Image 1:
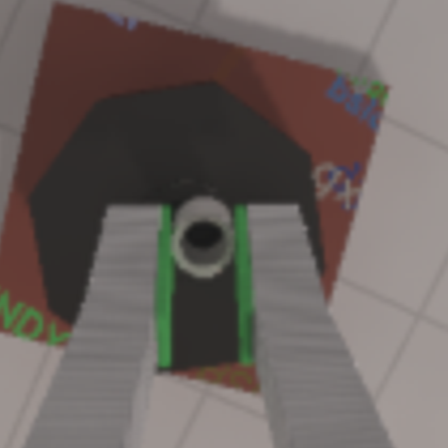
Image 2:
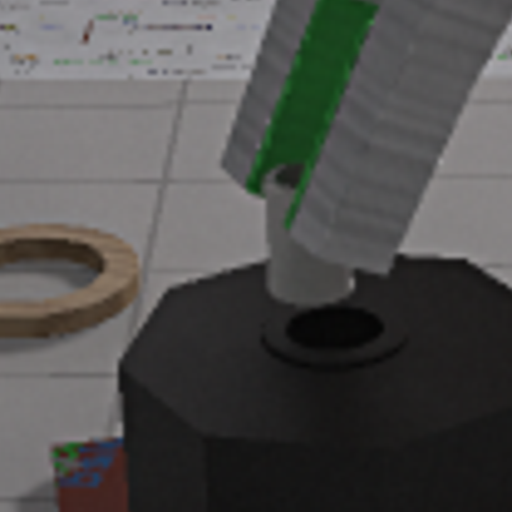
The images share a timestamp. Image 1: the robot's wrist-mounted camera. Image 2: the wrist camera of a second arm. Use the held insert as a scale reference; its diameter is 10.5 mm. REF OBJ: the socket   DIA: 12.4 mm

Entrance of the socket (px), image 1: x=187, y=232
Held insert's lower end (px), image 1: x=203, y=227
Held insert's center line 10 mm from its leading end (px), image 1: x=203, y=238
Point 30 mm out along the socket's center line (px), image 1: x=184, y=268
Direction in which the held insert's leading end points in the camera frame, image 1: [-0.01, -0.22, 0.98]
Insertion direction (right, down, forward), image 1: [-0.01, -0.22, 0.98]
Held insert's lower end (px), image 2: x=311, y=286
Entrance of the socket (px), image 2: x=334, y=328
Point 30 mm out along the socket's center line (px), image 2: x=326, y=102
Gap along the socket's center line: 4.8 mm
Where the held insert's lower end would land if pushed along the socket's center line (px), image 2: x=312, y=321
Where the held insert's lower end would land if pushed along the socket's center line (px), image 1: x=203, y=223
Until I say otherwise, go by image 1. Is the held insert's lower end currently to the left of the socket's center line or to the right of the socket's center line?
Right
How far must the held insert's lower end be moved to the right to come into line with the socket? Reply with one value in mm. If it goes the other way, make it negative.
-2.9
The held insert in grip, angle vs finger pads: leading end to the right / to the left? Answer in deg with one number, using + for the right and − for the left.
0
